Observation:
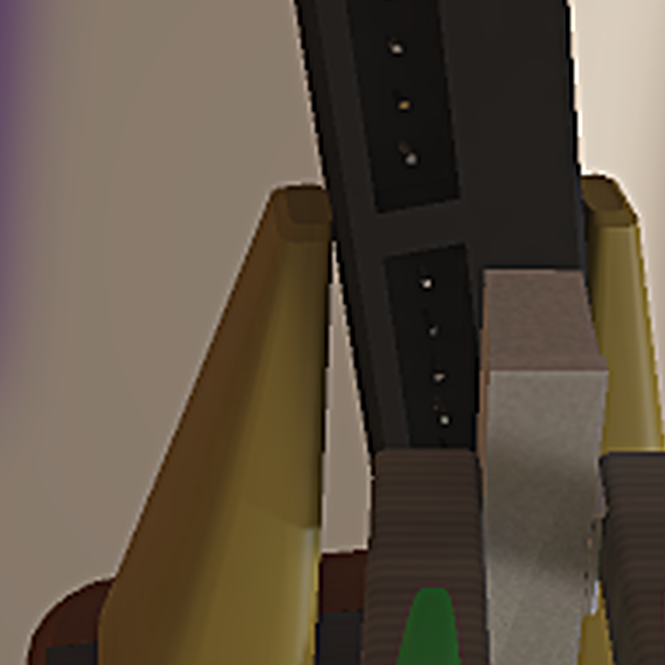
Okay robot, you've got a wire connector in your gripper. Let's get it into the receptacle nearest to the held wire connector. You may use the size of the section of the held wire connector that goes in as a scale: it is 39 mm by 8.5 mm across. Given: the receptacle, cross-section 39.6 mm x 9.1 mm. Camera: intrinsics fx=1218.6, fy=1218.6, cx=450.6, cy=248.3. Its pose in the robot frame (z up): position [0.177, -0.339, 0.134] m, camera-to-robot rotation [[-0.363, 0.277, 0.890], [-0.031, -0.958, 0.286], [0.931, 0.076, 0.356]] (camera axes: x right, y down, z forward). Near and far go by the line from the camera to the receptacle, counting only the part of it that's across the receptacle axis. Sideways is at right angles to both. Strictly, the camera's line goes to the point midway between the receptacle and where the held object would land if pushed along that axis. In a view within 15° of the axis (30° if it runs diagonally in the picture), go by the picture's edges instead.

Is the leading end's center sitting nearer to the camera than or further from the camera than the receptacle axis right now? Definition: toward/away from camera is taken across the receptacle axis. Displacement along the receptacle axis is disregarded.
Nearer
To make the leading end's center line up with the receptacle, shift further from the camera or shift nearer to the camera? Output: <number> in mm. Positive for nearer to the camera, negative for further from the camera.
-7.4
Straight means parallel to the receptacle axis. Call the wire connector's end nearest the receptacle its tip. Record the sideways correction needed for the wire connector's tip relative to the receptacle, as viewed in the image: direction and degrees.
Left, 12.3°
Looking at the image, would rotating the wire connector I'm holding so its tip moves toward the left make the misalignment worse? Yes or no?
No
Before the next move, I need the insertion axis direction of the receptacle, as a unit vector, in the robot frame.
[0.76, 0.64, 0.10]
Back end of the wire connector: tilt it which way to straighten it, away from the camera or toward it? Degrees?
Toward the camera, 2.3°
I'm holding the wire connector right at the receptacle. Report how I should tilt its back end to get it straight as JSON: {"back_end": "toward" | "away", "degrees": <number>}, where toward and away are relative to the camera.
{"back_end": "toward", "degrees": 2.3}
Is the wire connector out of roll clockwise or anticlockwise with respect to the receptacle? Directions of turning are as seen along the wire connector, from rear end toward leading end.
Clockwise
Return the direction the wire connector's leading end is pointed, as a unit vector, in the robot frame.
[0.63, 0.73, 0.25]
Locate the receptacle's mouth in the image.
(444, 405)
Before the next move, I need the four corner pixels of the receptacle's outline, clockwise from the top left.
(382, 257), (465, 242), (498, 535), (425, 551)
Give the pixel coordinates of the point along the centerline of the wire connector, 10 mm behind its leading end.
(529, 515)
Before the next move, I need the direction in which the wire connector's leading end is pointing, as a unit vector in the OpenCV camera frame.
[-0.01, -0.51, 0.86]
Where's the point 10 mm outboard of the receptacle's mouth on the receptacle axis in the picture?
(462, 453)
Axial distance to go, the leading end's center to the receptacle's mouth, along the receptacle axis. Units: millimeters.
22.7 mm
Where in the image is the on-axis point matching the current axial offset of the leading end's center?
(490, 524)
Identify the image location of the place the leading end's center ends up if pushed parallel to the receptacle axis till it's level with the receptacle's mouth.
(470, 333)
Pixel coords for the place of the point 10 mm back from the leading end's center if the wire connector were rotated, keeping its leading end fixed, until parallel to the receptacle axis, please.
(550, 504)
